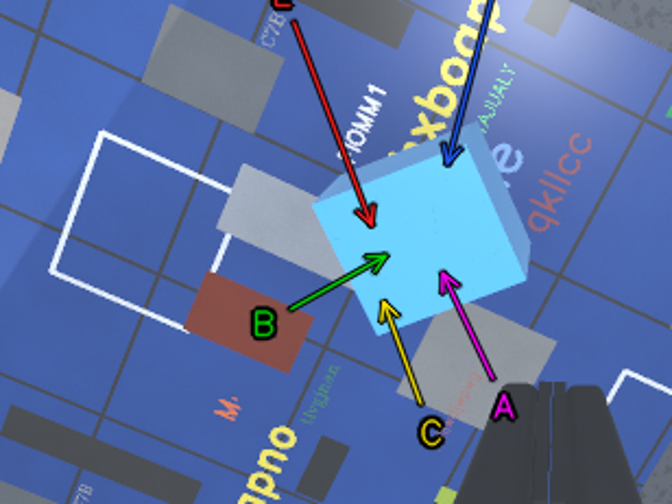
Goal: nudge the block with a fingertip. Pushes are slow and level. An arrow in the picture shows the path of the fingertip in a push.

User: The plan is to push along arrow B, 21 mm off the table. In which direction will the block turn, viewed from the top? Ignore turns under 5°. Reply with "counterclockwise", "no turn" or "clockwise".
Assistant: no turn
